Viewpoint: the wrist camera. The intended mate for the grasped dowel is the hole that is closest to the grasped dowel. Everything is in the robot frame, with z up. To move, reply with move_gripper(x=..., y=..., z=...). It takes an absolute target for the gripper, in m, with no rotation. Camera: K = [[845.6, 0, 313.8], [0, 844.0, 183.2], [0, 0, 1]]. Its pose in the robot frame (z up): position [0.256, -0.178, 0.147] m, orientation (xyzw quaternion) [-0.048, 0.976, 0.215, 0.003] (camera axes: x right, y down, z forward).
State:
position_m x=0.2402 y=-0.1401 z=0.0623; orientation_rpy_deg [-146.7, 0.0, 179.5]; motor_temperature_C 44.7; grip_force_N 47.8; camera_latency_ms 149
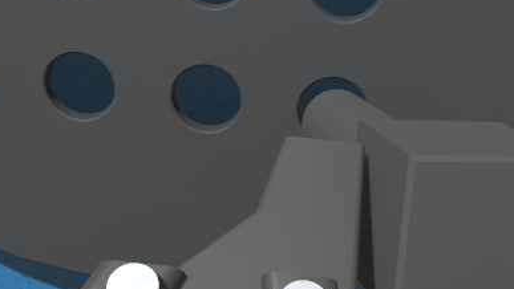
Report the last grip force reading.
47.8 N
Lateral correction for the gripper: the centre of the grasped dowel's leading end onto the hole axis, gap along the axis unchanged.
move_gripper(x=0.2401, y=-0.1386, z=0.0623)
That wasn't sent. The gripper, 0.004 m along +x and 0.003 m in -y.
move_gripper(x=0.2442, y=-0.1431, z=0.0623)
